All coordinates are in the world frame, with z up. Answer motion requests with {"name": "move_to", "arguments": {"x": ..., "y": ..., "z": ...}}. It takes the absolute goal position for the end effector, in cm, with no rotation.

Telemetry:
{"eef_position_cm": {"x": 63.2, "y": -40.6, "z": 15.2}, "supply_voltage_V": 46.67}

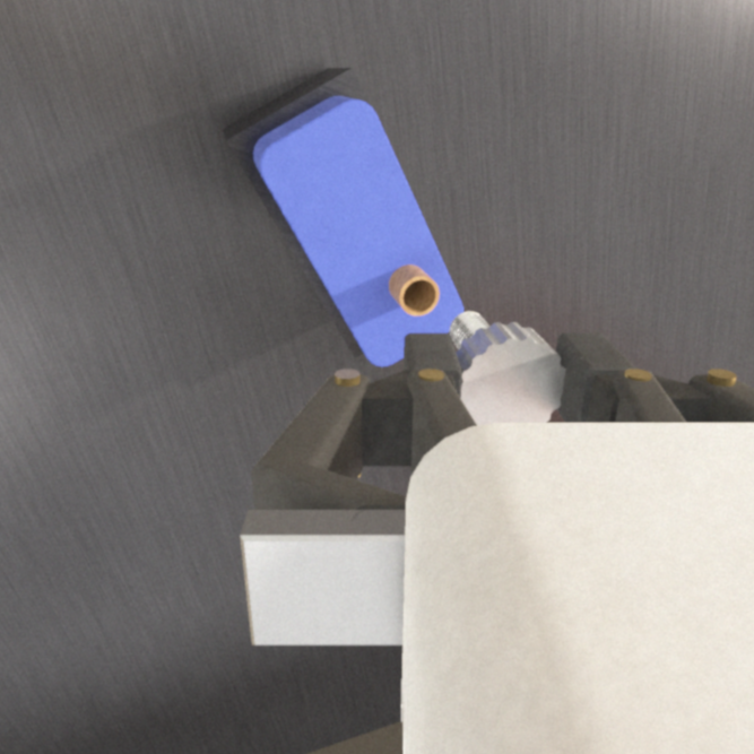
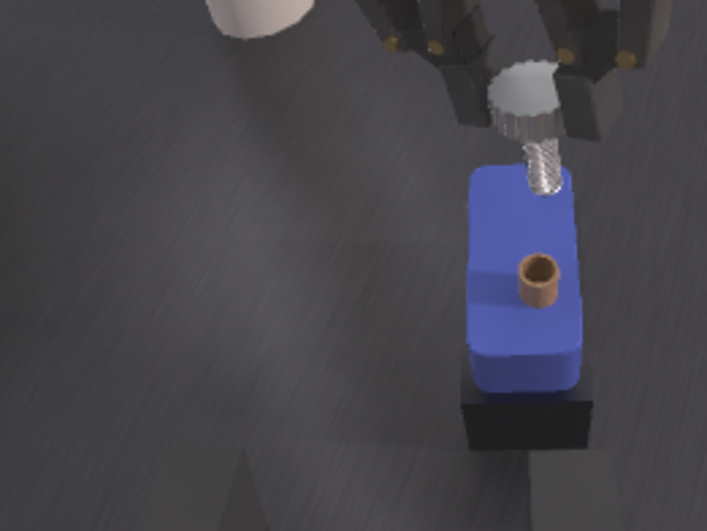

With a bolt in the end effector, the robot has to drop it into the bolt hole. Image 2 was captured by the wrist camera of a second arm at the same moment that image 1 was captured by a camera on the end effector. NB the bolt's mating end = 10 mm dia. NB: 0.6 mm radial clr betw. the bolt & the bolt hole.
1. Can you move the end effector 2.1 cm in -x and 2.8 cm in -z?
{"name": "move_to", "arguments": {"x": 61.1, "y": -40.6, "z": 12.4}}
